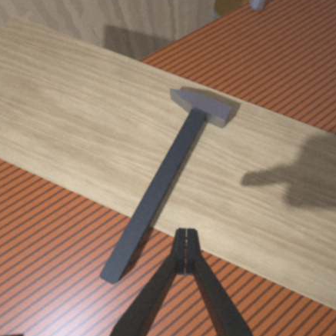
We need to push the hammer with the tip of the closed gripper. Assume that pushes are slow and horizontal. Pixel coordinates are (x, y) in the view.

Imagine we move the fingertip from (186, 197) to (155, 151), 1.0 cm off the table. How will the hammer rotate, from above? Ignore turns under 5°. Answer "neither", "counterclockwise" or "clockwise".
clockwise

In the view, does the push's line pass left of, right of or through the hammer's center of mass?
Left of it

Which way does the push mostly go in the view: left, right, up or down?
up
